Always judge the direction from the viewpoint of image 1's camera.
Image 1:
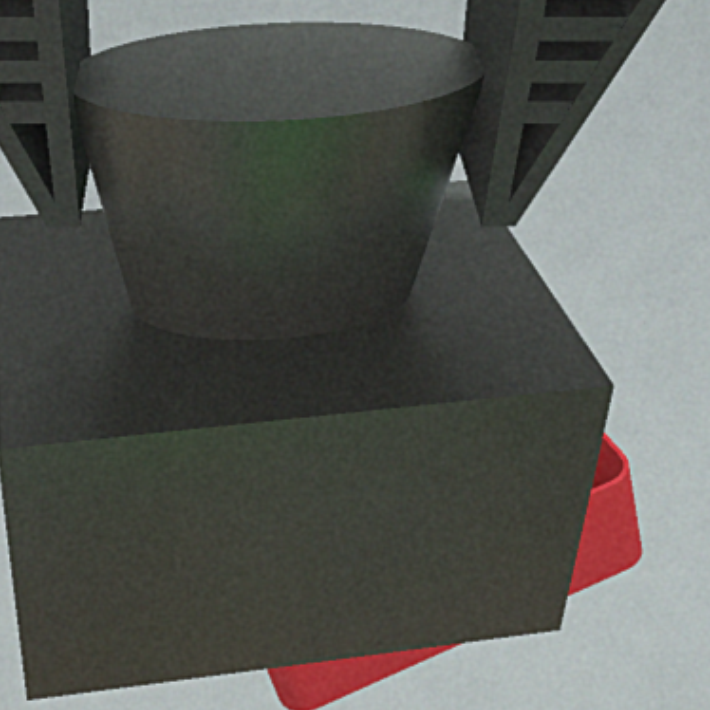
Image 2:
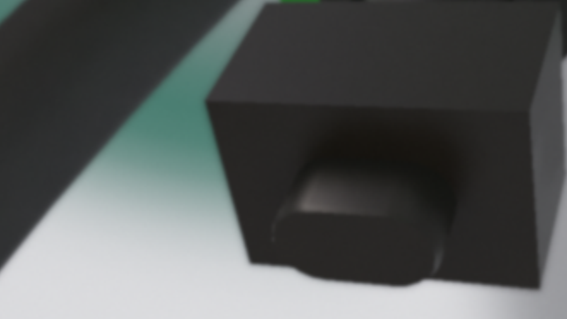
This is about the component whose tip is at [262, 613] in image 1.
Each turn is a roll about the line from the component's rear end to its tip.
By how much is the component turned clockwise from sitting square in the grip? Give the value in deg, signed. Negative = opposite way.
-9.4
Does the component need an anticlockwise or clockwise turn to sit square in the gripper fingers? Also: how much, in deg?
Clockwise, 9.4°
